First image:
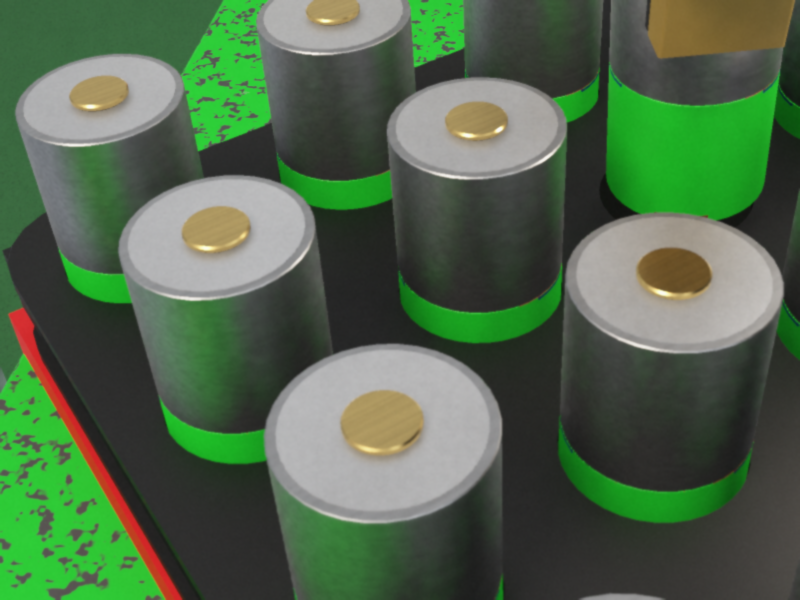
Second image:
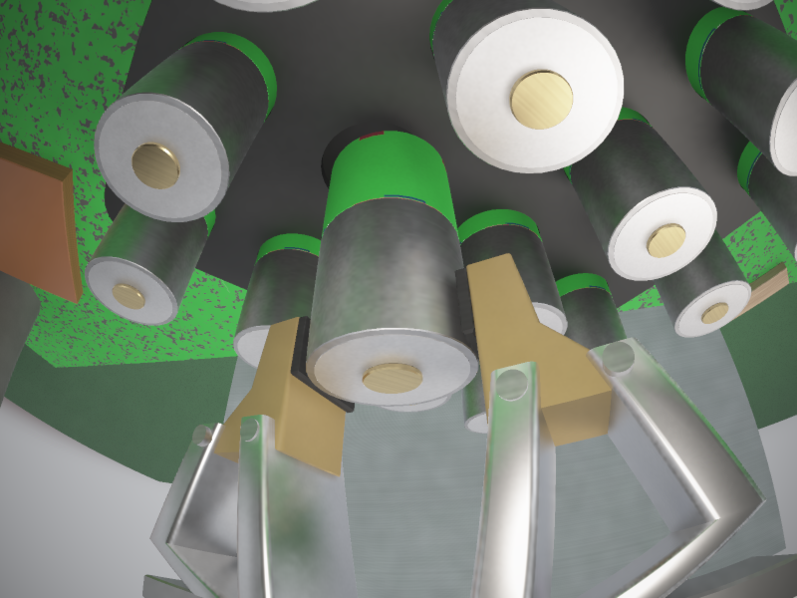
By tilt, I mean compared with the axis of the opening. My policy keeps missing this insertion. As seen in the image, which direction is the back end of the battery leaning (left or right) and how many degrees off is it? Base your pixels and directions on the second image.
Right, 2 degrees

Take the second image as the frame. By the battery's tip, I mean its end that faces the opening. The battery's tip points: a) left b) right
a

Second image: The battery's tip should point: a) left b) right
b

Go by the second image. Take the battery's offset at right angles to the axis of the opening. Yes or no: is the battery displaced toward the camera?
Yes

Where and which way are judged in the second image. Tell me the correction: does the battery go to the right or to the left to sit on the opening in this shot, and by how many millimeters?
To the left, 4.2 millimeters

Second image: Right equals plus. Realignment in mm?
-4.2 mm
